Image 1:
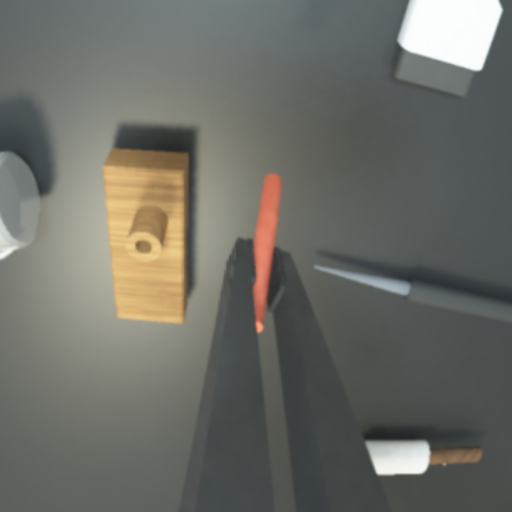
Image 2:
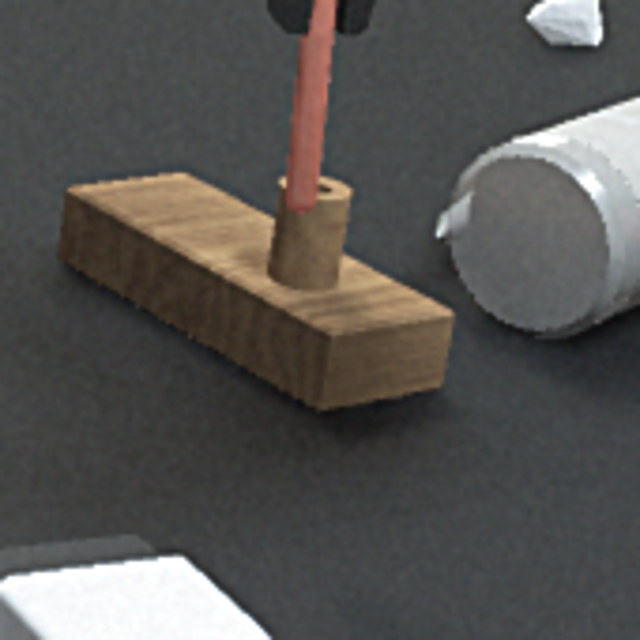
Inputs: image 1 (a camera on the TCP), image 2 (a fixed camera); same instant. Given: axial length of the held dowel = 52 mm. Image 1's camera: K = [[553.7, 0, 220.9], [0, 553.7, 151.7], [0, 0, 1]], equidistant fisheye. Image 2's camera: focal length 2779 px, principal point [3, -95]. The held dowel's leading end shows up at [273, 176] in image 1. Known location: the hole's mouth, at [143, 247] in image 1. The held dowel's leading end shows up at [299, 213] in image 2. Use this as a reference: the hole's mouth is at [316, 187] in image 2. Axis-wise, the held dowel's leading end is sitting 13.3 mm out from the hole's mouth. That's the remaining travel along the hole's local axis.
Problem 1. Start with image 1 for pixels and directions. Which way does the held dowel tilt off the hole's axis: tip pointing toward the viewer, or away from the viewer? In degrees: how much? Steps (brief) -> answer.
Tip at [273, 176]
30 mm back along its center line: [262, 254]
If it were straight, that would be at [276, 238]
The difference has a component of 19.0 px away from the viewer
At about 3.39 px/mm, that's 19.0 / 3.39 = 5.6 mm
Its back end leans asin(5.6 / 30) = 11° that way, so its tip points toward the viewer
=> toward, 11°
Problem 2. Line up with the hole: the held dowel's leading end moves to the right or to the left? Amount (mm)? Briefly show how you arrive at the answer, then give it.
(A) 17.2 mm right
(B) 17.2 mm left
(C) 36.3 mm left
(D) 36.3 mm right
Tip at [273, 176], hole at [143, 247]
Gap along the axis ≈ 13.3 mm
Pushed straight in, it lands at [272, 155]
Its miss has a component of 113.4 px to the right
Scale that way ≈ 3.12 px/mm
Offset = 113.4 / 3.12 = 36.3 mm
=> C
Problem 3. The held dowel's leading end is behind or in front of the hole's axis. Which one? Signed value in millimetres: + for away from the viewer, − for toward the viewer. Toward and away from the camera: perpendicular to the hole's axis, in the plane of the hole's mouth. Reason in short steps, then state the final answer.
Image 1: tip at [273, 176], hole at [143, 247]
Image 2: tip at [299, 213], hole at [316, 187]
Let g be the gap along the axis, d the offset away from image 1's camera, and s the offset to the right in image 1
s ≈ 36.4 mm
In image 1 it looks -29.1 mm out along the axis: 0.62 g + 0.77 d - 0.12 s = -29.1
In image 2 it looks -4.4 mm out along the axis: 0.95 g + 0.24 d - 0.19 s = -4.4
Solving: g = 13.5 mm, d = -43.0 mm
=> -43.0
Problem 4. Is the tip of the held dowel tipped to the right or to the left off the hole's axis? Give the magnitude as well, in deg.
right, 4°
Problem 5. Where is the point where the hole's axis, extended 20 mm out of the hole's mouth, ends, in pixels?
[132, 284]
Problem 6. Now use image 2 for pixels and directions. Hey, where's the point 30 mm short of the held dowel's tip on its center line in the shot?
[318, 20]
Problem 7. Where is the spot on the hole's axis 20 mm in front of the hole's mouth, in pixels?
[332, 77]
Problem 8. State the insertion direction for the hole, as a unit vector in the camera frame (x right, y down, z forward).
[-0.12, 0.97, 0.22]
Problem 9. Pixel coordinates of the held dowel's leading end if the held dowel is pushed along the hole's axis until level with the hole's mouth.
[287, 294]
